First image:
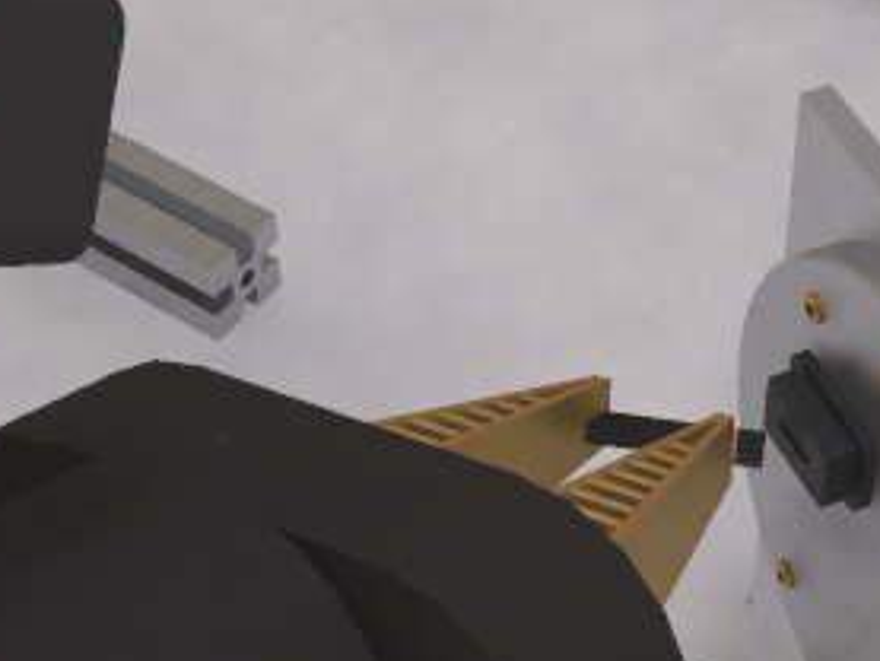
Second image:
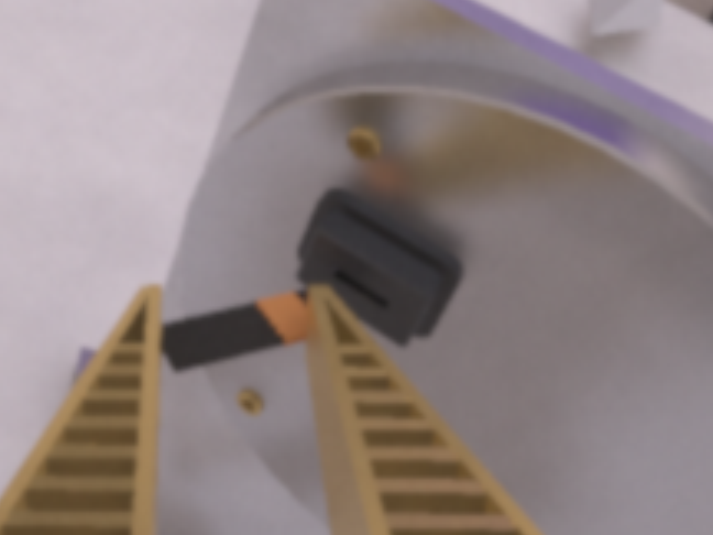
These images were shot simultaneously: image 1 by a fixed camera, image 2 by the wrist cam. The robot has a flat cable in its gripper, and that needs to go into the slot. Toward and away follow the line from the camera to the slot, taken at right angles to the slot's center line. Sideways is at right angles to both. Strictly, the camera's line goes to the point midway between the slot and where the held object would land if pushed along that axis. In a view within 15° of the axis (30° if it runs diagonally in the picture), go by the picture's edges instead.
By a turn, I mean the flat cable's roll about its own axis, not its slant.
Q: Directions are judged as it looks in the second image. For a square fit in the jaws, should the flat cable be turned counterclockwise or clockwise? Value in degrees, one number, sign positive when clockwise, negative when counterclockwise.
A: -17
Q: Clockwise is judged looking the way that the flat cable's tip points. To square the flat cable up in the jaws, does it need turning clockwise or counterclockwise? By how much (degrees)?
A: Counterclockwise, 17°
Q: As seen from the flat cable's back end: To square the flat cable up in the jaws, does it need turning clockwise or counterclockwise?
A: Counterclockwise
